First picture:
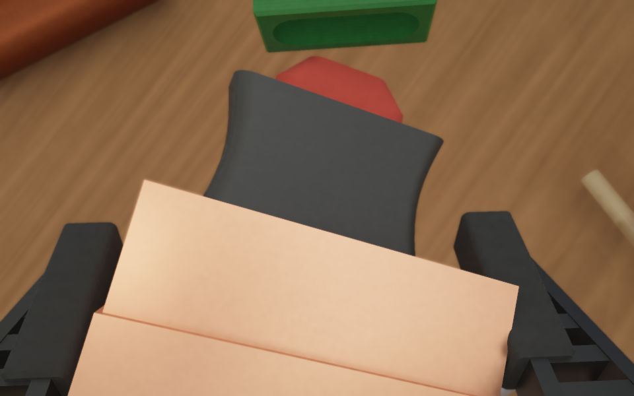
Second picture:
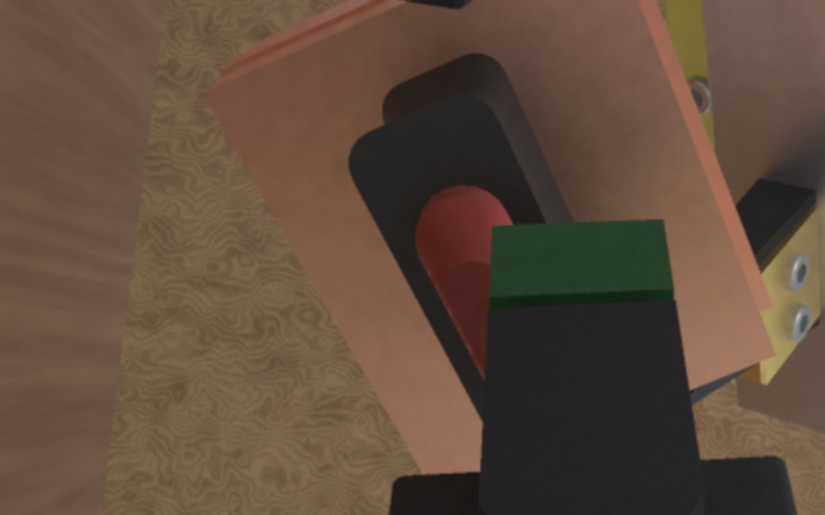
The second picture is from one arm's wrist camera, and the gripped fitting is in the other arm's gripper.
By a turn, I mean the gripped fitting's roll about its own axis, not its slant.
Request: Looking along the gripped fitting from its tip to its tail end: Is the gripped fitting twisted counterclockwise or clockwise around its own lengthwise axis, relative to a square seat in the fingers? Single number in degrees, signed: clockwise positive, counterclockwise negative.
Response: -14
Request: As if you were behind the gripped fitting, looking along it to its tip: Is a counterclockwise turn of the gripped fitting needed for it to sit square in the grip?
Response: Yes
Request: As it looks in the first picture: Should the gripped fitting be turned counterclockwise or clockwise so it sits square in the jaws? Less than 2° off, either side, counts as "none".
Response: Counterclockwise
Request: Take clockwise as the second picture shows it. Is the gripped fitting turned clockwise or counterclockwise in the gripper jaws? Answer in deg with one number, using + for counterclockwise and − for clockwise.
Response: 14
